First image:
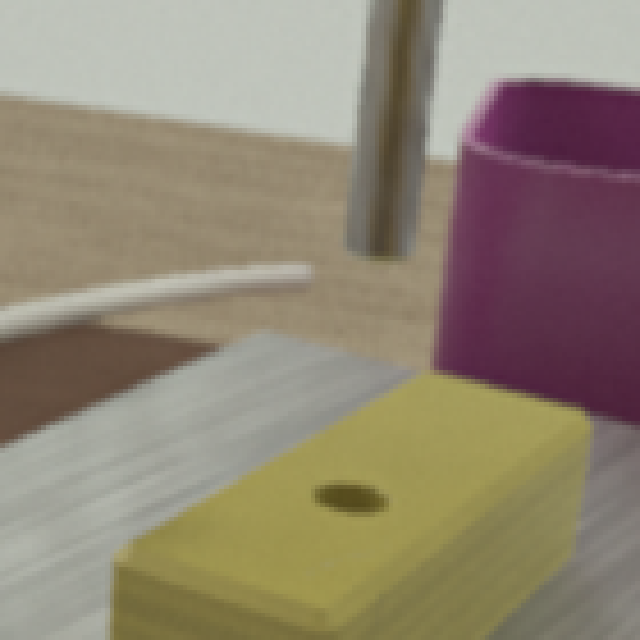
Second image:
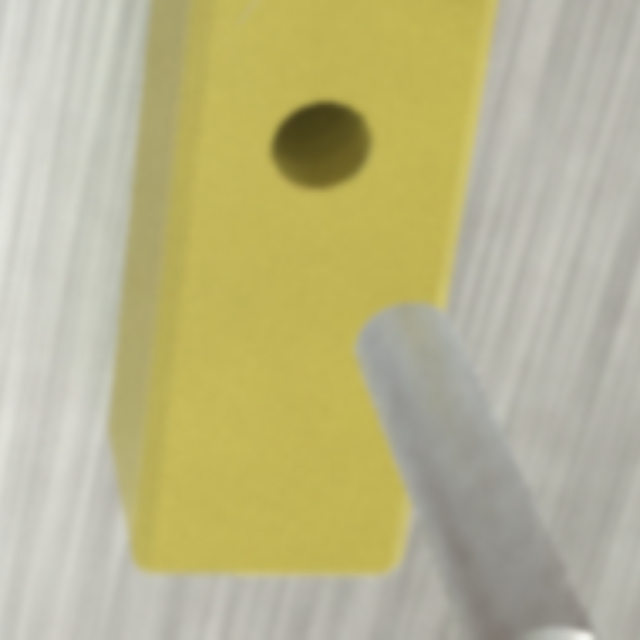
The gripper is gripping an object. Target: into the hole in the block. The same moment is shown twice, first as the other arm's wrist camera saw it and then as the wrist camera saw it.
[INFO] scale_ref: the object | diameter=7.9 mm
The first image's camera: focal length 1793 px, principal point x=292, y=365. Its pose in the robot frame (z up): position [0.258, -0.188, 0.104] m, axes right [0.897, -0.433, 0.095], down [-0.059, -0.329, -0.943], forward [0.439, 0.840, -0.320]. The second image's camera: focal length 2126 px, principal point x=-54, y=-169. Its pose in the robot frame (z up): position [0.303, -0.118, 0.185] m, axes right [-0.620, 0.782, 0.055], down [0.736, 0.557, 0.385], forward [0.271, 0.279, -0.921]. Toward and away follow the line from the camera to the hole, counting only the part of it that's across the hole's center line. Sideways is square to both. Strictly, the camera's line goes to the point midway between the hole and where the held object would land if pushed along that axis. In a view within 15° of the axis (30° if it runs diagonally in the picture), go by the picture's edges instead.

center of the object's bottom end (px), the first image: x=377, y=255
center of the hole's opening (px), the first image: x=351, y=497
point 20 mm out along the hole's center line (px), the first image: x=370, y=331
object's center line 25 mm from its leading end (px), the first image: x=404, y=25
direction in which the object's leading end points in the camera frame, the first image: [-0.09, 0.94, 0.32]
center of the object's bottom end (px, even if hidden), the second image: x=404, y=339
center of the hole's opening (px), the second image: x=321, y=146
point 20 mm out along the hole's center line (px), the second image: x=376, y=277
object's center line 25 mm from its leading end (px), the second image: x=502, y=573
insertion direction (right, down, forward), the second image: [-0.06, -0.39, 0.92]
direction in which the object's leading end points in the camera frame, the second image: [-0.06, -0.39, 0.92]
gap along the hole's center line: 0.0289 m
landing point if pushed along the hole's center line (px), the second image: x=321, y=141
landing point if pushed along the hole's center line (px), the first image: x=349, y=498
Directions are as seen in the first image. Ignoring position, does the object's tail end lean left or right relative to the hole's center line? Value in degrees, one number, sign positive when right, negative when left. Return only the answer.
0
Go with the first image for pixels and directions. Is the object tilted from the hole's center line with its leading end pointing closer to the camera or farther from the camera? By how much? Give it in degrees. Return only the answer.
0 degrees
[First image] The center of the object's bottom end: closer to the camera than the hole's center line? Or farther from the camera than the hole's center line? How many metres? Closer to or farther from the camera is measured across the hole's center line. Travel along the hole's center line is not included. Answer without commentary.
closer, 0.0005 m
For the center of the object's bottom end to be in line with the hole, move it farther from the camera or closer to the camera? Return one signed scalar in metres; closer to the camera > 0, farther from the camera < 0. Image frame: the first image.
-0.0005
